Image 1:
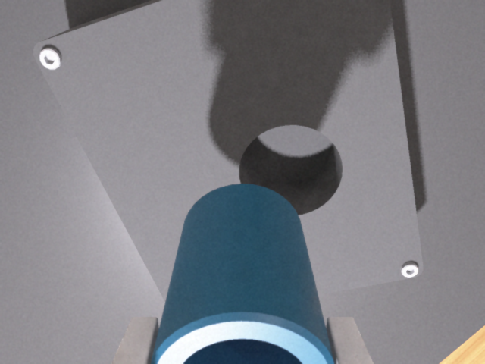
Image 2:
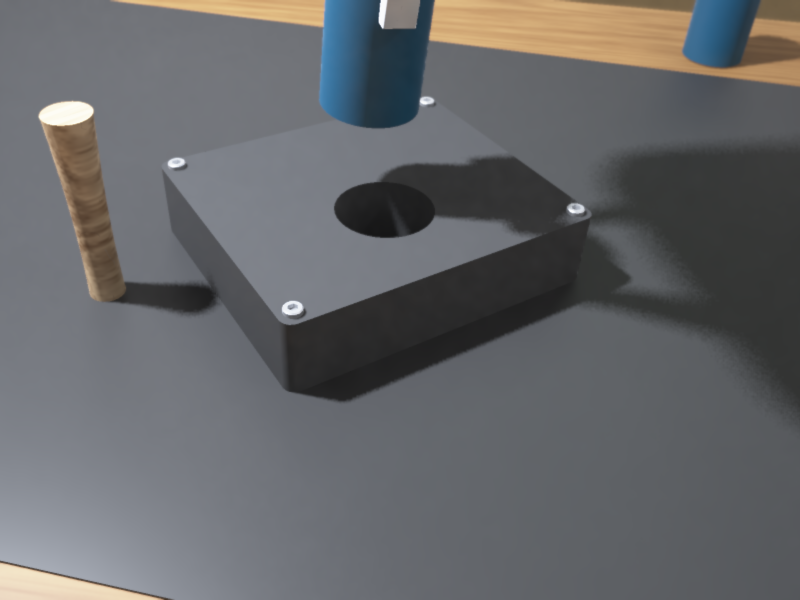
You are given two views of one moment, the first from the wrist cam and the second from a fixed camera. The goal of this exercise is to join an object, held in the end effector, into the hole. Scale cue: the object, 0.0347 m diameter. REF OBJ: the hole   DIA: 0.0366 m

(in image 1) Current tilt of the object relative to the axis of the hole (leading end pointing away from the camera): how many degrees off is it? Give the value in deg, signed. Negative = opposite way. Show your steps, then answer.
If it were straight, the object would be seen about 37° from end-on
It's seen about 34° from end-on
Its tail end leans 37 - 34 = 3° closer to the camera, so its leading end points farther from the camera
=> 3
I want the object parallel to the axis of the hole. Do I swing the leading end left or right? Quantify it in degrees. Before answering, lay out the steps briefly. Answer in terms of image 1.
Leading end at (242, 237)
30 mm back along its center line: (242, 312)
If it were straight, that would be at (235, 318)
The difference has a component of 7.0 px right
At about 4.43 px/mm, that's 7.0 / 4.43 = 1.6 mm
Its tail end leans asin(1.6 / 30) = 3° that way, so its leading end points left
=> Right, 3°
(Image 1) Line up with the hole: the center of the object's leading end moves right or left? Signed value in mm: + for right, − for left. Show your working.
Leading end at (242, 237), hole at (290, 173)
Gap along the axis ≈ 34.3 mm
Pushed straight in, it lands at (247, 179)
Its miss has a component of 43.0 px left
Scale that way ≈ 2.8 px/mm
Offset = 43.0 / 2.8 = 15.4 mm
=> 15.4
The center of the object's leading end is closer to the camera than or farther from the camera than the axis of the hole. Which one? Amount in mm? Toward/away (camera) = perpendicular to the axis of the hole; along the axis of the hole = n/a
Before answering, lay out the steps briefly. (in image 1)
Image 1: leading end at (242, 237), hole at (290, 173)
Image 2: leading end at (369, 102), hole at (384, 208)
Let g be the gap along the axis, d the offset away from image 1's camera, and s the offset to the right in image 1
s ≈ -15.3 mm
In image 1 it looks 17.0 mm out along the axis: 0.48 g + 0.87 d + 0.09 s = 17.0
In image 2 it looks 36.3 mm out along the axis: 0.84 g - 0.17 d - 0.52 s = 36.3
Solving: g = 34.2 mm, d = 2.3 mm
=> Farther, 2.3 mm
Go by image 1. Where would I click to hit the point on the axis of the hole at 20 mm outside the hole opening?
(293, 203)
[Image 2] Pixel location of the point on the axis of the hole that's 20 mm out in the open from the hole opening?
(386, 160)
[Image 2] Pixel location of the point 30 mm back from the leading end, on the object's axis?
(377, 18)
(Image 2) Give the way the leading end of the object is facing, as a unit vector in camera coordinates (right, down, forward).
[-0.11, 0.74, 0.66]
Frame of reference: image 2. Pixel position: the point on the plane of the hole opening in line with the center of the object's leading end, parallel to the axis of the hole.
(367, 187)
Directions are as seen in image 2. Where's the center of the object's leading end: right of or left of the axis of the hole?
Left
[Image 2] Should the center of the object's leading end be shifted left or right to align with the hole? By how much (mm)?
Right, 6.7 mm
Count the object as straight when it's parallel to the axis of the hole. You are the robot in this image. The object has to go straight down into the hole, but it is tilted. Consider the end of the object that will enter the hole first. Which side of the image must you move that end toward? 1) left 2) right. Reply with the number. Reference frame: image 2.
2
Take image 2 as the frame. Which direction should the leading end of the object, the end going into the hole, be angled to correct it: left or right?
right
